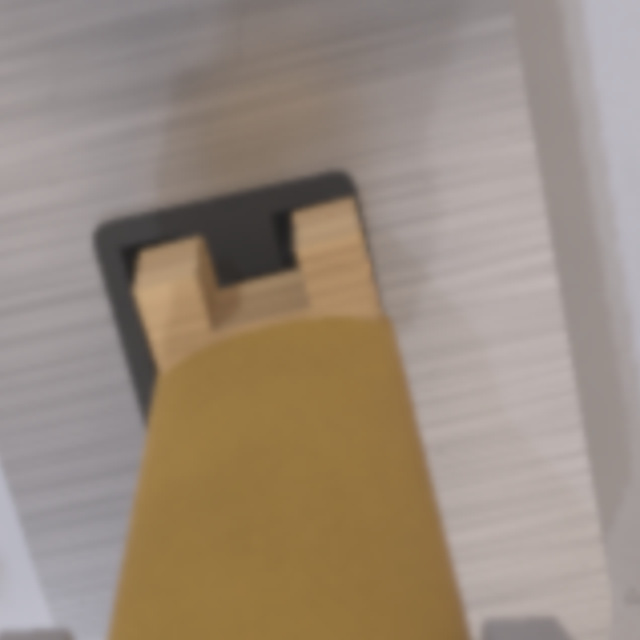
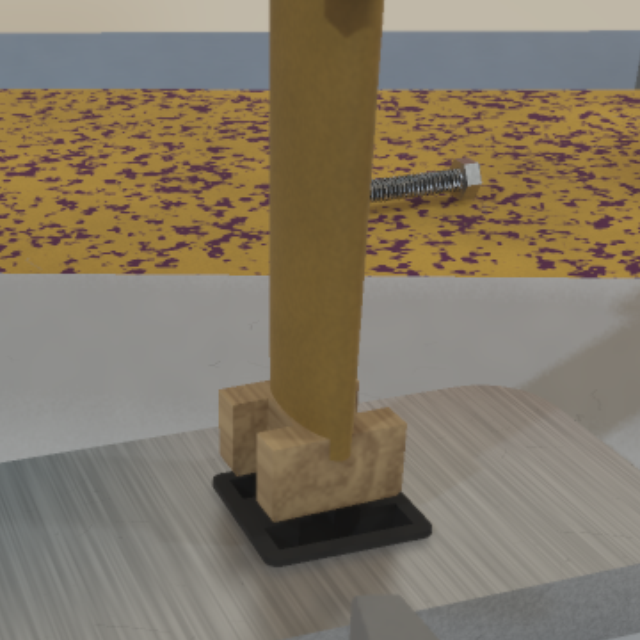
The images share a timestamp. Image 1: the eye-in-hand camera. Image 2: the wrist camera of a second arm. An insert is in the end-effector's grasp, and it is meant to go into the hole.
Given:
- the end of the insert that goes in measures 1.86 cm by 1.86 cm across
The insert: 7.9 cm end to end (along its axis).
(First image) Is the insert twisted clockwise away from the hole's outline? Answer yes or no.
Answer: No

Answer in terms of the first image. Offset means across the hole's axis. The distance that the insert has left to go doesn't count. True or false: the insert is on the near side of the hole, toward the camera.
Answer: True

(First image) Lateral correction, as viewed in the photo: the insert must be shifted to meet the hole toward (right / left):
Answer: Left

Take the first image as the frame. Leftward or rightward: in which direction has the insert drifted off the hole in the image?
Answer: Rightward

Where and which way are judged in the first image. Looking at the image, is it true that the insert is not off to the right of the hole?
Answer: No
